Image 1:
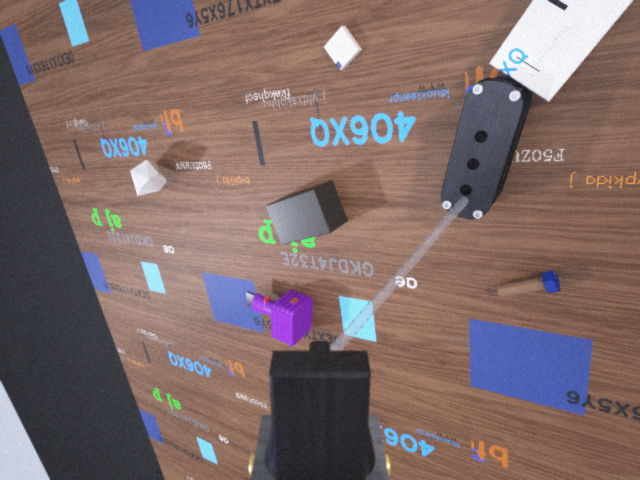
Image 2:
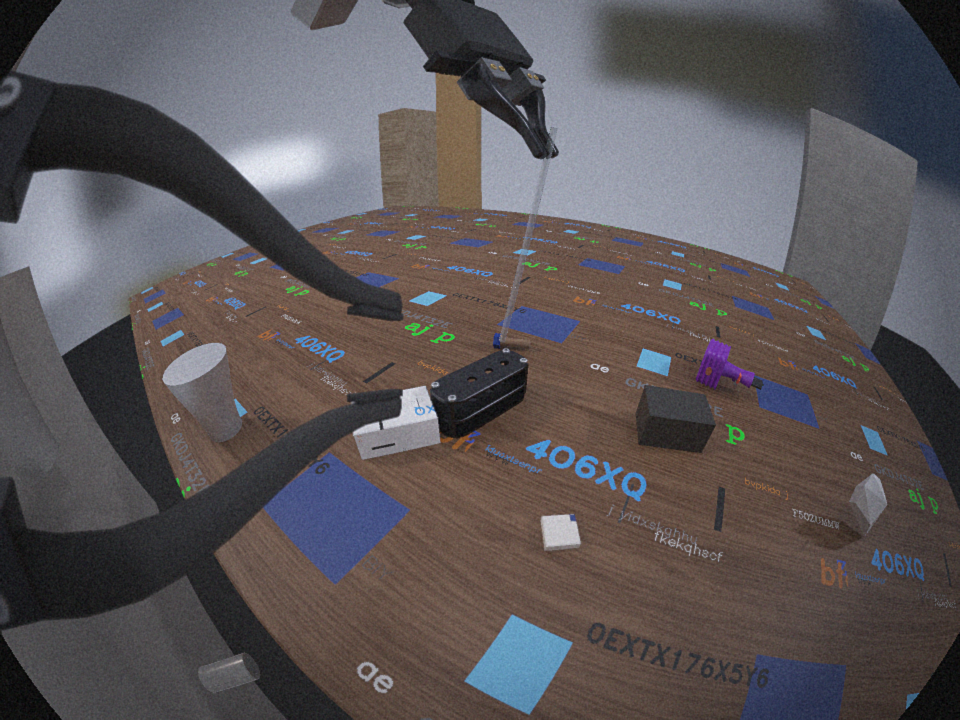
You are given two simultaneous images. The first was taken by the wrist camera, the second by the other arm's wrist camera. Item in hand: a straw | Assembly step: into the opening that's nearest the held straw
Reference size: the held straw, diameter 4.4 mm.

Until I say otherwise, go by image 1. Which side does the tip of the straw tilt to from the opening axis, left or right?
Right

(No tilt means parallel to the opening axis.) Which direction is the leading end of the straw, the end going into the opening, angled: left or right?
right

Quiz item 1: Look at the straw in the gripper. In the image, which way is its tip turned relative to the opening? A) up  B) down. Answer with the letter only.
A

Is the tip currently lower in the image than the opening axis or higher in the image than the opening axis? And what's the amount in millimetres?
Lower, 0.5 mm

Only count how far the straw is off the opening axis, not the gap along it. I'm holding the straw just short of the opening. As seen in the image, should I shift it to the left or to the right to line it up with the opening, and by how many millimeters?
To the left, 3.6 mm

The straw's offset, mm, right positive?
3.6 mm

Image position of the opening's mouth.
(465, 190)

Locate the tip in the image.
(464, 200)

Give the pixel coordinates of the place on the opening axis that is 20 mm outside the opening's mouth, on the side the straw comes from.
(456, 200)

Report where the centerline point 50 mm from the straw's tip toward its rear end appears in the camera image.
(422, 248)

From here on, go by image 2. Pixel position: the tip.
(502, 341)

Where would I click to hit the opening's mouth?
(504, 362)

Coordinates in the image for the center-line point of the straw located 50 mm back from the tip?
(519, 273)

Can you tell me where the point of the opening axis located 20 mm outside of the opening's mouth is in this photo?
(505, 338)

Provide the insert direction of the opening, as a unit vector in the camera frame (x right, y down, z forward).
[0.00, 0.84, 0.54]

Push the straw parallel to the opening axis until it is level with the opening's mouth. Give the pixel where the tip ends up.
(501, 360)

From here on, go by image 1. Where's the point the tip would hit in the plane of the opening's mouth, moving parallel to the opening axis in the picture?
(472, 192)

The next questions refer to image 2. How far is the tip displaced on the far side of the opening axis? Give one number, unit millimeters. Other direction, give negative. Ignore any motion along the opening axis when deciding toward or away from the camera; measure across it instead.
2.6

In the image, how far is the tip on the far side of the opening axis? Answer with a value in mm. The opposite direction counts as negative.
2.6
